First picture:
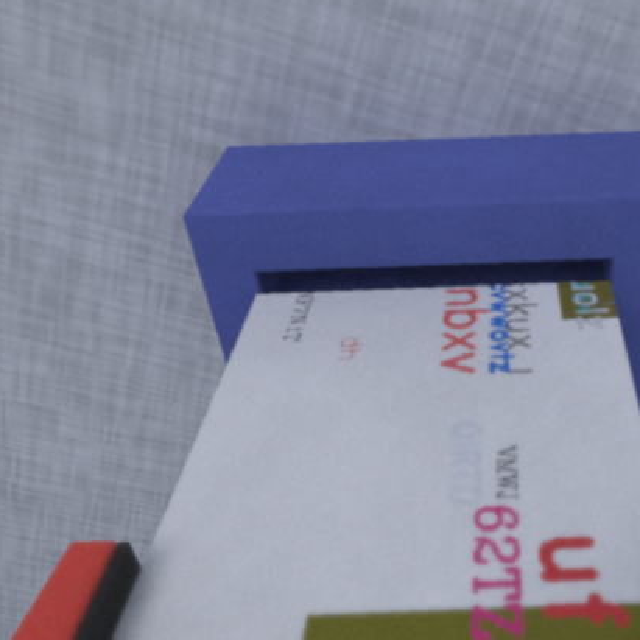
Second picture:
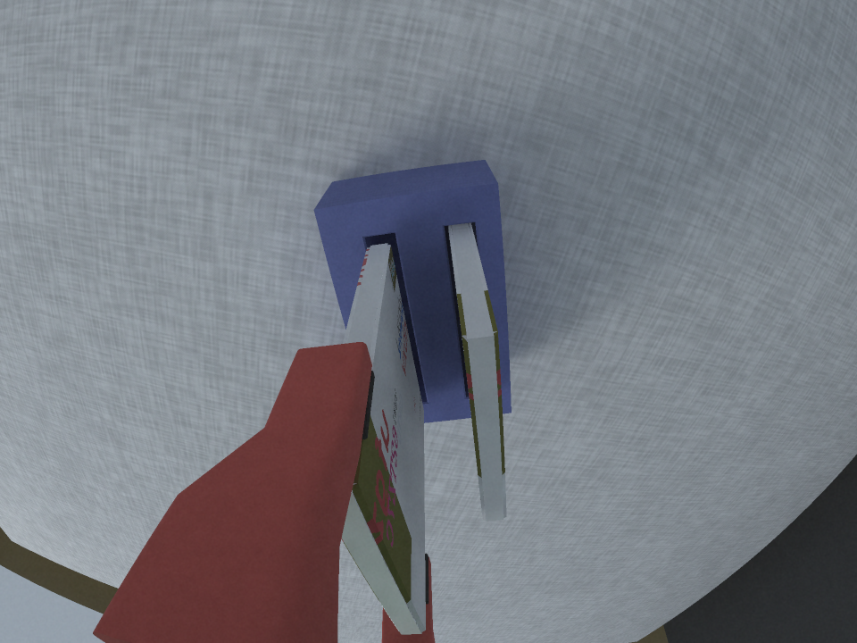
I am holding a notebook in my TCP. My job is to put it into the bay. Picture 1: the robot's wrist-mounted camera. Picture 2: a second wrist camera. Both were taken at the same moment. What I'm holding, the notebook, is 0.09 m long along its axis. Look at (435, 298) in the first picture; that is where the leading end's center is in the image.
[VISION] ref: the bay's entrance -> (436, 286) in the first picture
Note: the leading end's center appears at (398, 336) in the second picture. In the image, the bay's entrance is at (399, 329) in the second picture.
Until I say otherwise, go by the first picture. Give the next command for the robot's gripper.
It's lined up and straight, so push it straight in.
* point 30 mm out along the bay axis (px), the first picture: (427, 384)
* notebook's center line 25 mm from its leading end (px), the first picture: (427, 382)
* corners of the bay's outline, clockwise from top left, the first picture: (256, 273), (612, 260), (610, 299), (266, 312)
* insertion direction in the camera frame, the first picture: [-0.02, -0.55, 0.84]
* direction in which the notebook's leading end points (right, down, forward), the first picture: [-0.02, -0.55, 0.84]
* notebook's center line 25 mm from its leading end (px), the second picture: (395, 384)
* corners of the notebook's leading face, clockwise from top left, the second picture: (370, 247), (388, 244), (421, 407), (407, 409)
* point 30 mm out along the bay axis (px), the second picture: (395, 385)
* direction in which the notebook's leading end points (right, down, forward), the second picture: [-0.02, -0.55, 0.84]
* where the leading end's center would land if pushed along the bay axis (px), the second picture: (399, 329)
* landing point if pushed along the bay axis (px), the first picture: (436, 286)
